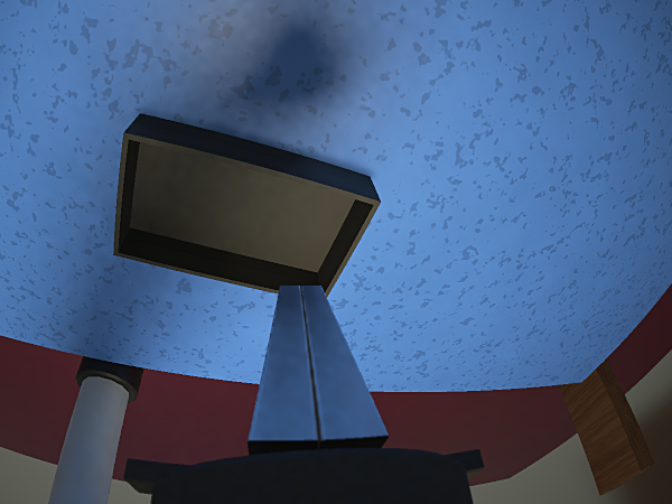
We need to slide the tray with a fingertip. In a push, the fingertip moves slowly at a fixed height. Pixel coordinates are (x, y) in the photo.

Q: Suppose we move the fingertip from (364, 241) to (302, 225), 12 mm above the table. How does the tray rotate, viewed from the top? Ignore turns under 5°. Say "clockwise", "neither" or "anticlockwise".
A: neither
